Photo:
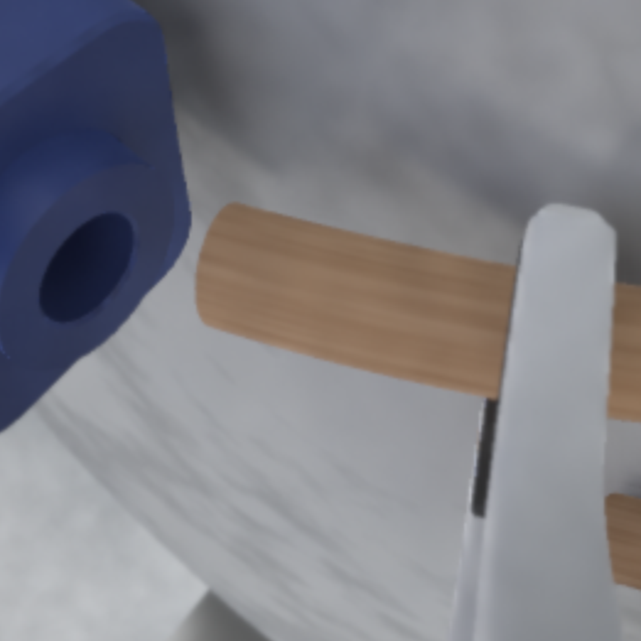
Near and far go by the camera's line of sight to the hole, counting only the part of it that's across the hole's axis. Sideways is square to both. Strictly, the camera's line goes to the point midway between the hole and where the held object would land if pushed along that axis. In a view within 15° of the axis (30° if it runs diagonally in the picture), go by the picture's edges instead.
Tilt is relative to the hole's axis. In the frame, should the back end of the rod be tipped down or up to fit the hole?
down
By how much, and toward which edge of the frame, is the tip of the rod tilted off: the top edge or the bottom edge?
19.1° toward the bottom edge
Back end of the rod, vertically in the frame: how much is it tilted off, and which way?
19.1°, up
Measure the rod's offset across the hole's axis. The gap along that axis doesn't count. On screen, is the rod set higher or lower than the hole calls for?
higher
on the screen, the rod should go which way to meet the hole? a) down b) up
a
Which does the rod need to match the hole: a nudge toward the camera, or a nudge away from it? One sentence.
It needs a nudge toward the camera.
